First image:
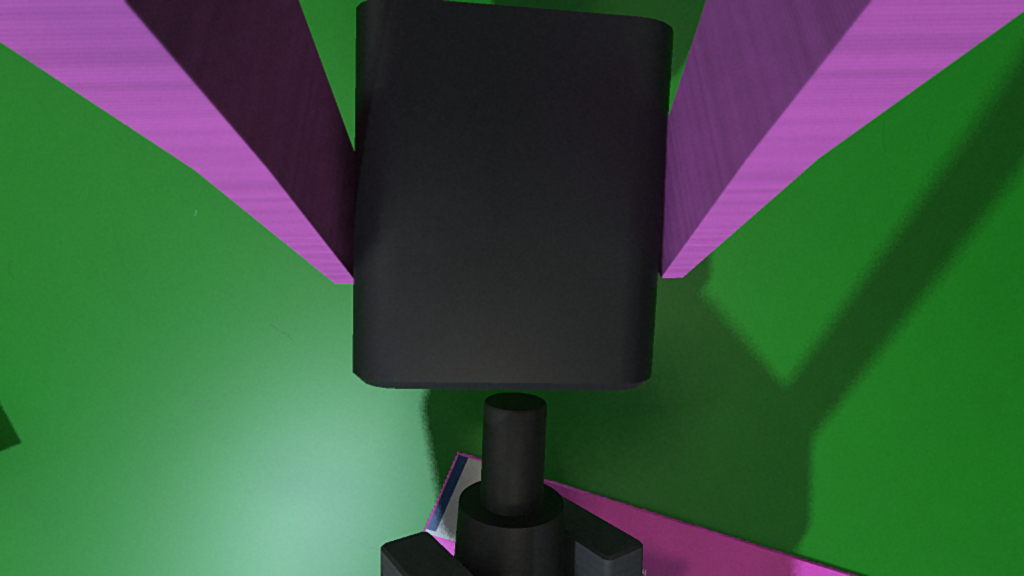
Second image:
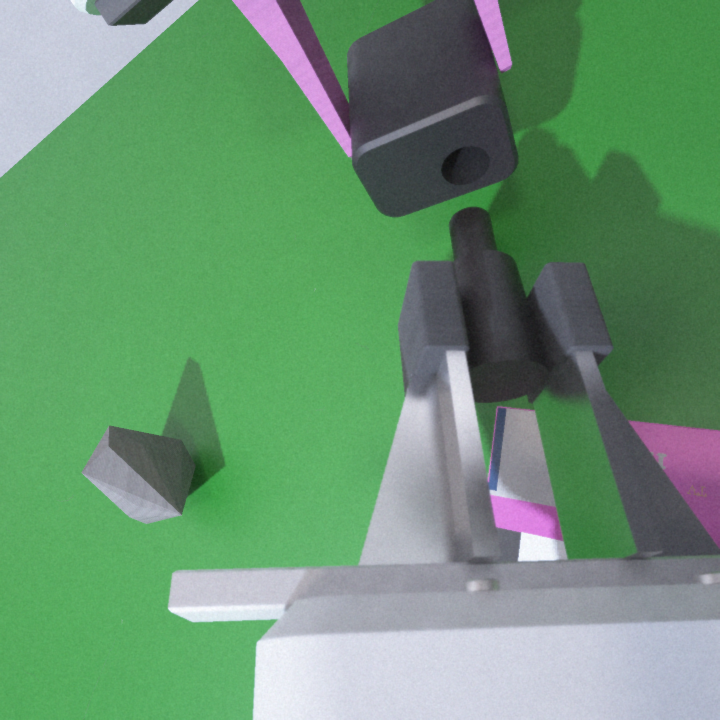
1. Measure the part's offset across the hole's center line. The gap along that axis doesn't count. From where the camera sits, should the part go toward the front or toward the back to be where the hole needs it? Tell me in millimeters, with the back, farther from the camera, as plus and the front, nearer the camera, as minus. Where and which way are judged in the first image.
-8.8 mm

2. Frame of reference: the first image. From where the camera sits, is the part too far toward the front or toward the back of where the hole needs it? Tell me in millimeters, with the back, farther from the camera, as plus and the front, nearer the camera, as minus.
+8.8 mm

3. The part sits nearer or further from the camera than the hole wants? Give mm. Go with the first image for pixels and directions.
Further, 8.8 mm.

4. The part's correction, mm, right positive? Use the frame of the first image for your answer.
4.0 mm
